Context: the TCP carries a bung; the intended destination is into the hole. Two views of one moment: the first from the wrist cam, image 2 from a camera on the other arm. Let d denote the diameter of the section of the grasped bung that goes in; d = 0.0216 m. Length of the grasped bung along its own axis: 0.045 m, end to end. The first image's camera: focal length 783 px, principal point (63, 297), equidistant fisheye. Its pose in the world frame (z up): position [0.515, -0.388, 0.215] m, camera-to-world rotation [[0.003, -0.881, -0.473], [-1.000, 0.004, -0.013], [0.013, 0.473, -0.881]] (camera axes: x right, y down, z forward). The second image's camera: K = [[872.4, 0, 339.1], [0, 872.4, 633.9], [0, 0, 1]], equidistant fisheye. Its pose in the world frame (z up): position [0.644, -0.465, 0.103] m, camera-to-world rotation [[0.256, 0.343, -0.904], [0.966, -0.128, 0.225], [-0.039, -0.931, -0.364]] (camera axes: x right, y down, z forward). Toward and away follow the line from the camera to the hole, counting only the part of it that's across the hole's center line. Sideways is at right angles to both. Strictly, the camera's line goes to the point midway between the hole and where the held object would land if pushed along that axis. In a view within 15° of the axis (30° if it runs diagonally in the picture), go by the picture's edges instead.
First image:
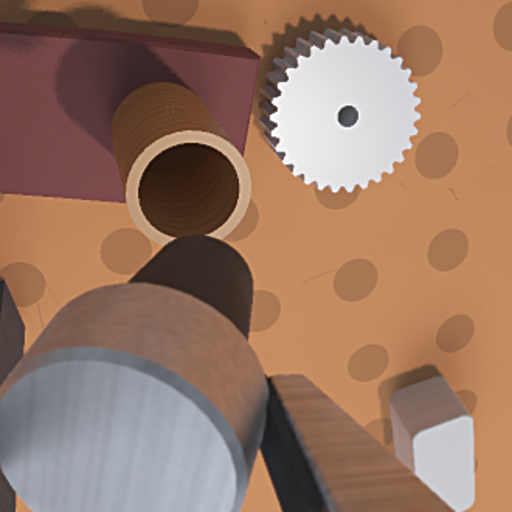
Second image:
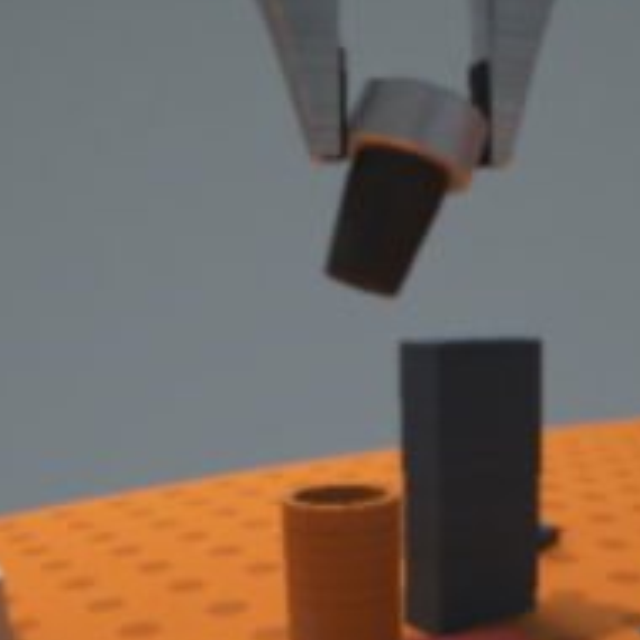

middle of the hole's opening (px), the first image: (189, 191)
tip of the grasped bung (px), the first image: (201, 283)
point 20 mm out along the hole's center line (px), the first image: (206, 229)
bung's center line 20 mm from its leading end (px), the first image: (168, 351)
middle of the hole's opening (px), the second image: (340, 494)
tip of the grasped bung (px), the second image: (360, 284)
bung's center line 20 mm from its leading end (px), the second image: (390, 201)
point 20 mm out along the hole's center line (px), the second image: (336, 406)
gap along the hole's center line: 47.0 mm
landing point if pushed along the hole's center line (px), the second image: (367, 494)
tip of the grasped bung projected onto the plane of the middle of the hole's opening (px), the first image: (162, 181)

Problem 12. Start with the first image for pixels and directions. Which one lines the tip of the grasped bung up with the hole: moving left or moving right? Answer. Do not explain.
right

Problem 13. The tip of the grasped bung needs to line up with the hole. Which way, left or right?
right

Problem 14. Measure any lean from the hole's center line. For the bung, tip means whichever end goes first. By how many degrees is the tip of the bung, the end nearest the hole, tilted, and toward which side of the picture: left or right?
20.9° to the right

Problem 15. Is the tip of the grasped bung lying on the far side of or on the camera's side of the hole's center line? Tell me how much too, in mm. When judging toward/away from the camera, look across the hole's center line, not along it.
4.6 mm to the camera's side

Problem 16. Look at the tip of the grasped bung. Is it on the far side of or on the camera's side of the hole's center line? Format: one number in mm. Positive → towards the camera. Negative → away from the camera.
4.6

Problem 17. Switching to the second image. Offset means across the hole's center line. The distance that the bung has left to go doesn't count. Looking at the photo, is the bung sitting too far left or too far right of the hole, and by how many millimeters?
Too far right, 6.2 mm

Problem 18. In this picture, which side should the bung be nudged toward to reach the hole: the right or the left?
It should be nudged toward the left.

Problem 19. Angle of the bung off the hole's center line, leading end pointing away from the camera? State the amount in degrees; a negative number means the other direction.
-8.2

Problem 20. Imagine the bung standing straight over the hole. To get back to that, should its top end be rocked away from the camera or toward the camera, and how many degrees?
Toward the camera, 8.2 degrees.
